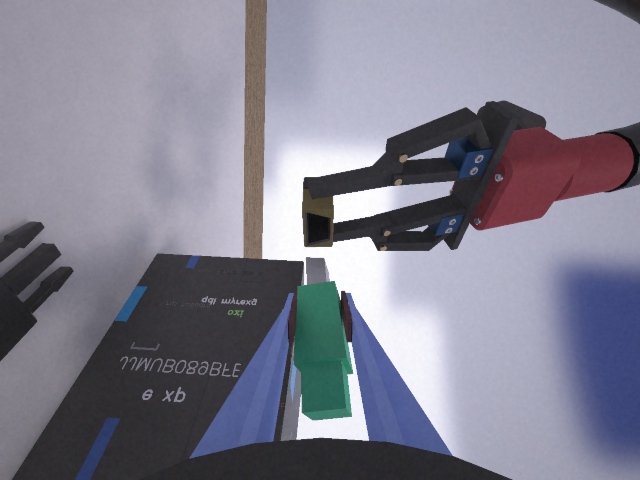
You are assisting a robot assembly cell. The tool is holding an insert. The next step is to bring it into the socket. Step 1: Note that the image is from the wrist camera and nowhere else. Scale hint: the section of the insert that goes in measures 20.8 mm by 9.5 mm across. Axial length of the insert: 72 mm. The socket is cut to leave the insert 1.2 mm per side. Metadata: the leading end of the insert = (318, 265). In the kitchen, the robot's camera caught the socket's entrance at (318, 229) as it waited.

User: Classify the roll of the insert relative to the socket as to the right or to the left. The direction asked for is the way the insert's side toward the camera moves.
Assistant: Left
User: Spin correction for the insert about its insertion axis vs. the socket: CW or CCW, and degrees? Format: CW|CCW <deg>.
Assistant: CW 11
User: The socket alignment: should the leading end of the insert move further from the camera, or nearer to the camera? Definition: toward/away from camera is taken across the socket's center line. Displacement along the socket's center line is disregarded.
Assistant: Nearer
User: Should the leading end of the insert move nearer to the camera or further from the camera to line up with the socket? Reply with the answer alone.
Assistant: Nearer
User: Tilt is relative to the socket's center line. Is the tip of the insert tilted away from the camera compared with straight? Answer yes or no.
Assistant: no
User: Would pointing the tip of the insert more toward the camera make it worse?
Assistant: Yes
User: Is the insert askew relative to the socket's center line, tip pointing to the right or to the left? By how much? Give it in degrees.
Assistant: Left, 3 degrees
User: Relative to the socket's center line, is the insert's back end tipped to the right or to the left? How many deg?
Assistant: Right, 3 degrees
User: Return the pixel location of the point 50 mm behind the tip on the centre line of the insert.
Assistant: (324, 359)
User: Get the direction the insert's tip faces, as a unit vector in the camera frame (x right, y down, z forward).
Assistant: [-0.06, -0.78, 0.62]
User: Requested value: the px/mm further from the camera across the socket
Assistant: 1.3
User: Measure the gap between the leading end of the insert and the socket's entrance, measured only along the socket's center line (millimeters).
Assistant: 17.8 mm
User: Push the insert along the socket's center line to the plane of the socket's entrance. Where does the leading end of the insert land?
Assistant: (318, 242)
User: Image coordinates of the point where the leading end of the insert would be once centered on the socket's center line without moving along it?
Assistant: (318, 253)
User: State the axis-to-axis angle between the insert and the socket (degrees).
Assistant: 6 degrees
